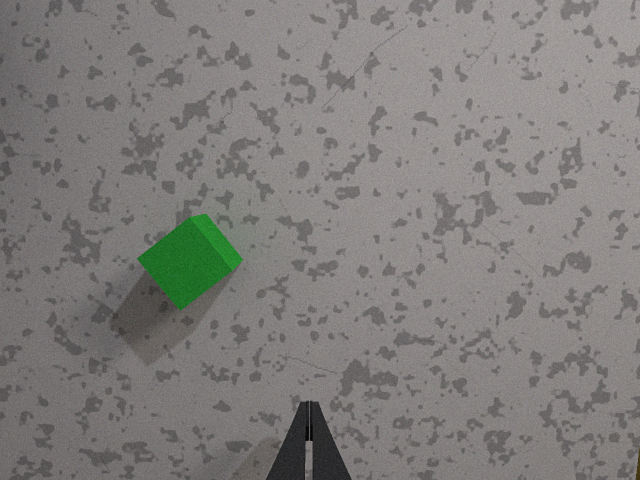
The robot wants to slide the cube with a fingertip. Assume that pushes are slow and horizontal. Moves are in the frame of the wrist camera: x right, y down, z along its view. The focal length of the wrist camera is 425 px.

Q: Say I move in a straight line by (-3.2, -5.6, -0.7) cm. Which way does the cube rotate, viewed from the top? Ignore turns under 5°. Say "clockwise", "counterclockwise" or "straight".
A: counterclockwise

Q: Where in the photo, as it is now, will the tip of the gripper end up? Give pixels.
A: (225, 265)

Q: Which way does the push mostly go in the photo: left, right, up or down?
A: up

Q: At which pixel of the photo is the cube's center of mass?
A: (194, 259)

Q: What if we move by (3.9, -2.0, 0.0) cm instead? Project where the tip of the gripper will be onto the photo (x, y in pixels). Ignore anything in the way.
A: (406, 358)

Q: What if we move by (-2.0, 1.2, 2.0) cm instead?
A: (265, 417)
